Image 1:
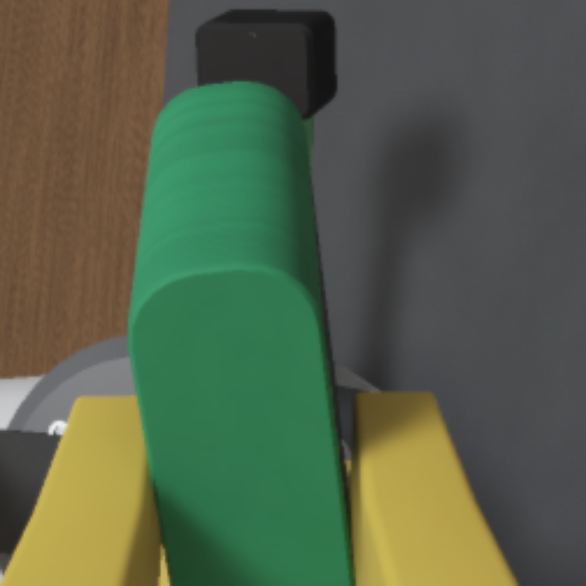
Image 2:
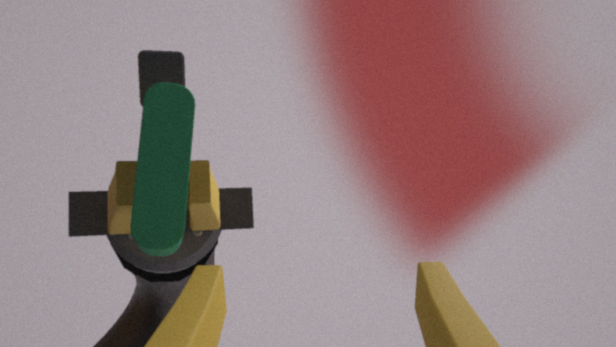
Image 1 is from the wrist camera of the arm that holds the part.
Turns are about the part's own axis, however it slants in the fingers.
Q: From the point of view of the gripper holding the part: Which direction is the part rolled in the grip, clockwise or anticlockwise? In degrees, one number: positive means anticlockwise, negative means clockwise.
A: +6
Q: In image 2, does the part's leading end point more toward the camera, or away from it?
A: Toward
